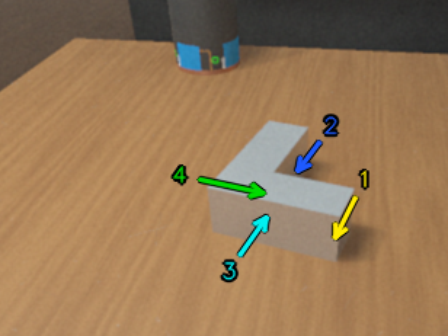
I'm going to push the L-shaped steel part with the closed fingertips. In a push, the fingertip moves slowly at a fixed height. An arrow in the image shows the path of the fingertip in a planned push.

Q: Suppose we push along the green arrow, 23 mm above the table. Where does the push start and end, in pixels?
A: From [200, 179] to [262, 193]

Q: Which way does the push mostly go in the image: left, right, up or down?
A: right

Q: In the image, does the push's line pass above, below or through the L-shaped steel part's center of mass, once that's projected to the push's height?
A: Below it

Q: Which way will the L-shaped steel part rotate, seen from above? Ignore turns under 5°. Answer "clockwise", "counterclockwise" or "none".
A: counterclockwise
